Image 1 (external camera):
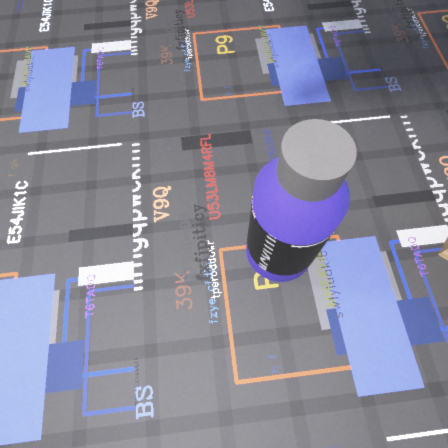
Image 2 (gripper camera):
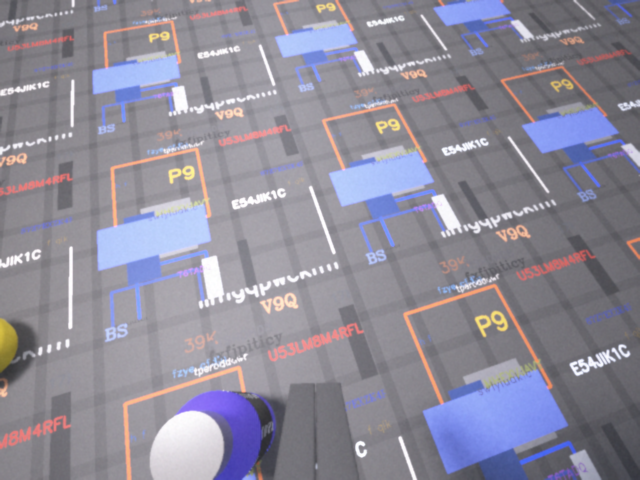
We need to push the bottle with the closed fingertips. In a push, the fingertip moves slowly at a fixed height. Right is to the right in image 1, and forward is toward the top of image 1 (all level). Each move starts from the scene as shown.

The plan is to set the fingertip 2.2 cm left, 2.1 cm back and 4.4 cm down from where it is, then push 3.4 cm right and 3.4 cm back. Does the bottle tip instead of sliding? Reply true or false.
true

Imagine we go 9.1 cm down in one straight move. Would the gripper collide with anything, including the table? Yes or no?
No

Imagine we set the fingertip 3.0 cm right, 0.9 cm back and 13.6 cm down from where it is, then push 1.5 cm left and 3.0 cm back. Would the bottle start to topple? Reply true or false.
false

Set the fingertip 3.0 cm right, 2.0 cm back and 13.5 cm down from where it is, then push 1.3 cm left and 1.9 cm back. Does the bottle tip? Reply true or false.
false
